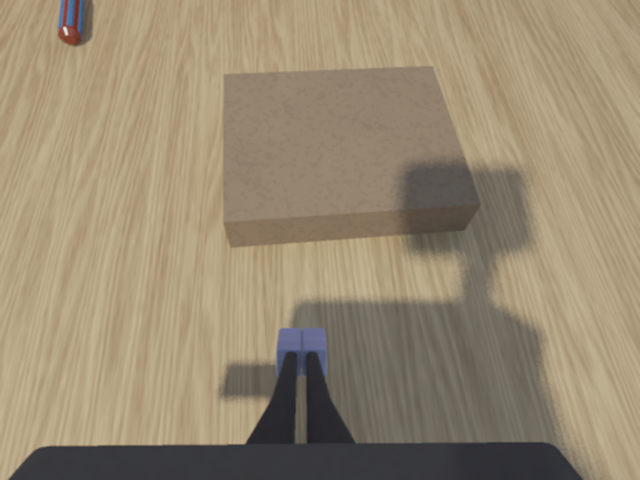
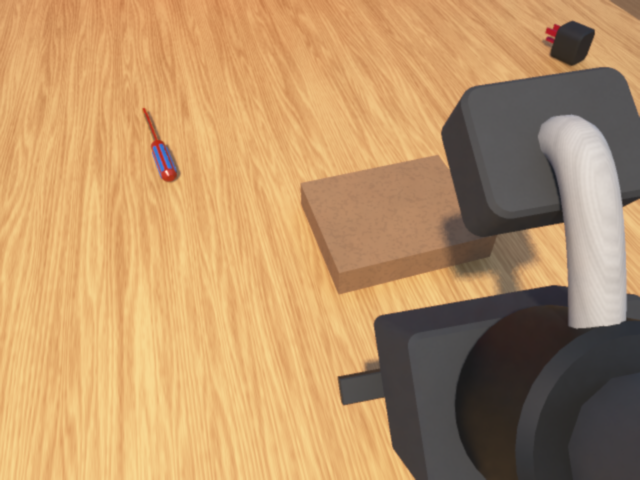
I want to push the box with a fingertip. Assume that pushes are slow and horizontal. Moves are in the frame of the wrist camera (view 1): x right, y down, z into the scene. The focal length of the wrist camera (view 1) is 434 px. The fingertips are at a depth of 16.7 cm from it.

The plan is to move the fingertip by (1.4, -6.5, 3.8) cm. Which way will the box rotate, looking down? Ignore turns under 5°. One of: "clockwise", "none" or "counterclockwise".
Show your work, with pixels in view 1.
The push goes from (301, 340) to (334, 183).
In view 1, it goes mostly up.
The center of mass is at (339, 149). Projected to the push's height, it's at (340, 143).
The push's line passes through the center of mass.
Pushing up, through the center of mass, slides it with almost no turn.
Answer: none
